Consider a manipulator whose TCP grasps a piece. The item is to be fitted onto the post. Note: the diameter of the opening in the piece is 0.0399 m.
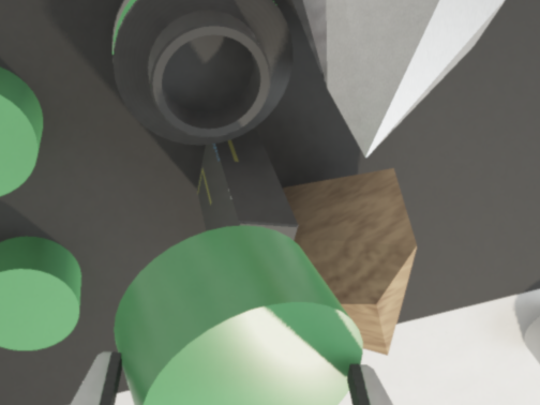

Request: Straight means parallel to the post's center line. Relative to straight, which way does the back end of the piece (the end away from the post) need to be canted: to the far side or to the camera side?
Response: Camera side

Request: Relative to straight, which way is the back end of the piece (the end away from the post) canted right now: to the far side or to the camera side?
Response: Far side

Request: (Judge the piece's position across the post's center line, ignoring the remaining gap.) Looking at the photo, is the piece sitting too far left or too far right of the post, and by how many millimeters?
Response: Too far left, 13.8 mm

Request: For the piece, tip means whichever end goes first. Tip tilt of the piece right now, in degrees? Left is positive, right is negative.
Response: +10°

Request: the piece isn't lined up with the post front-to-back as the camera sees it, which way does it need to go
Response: forward, toward the camera

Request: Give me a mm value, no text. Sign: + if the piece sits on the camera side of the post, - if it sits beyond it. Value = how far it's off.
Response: -11.5
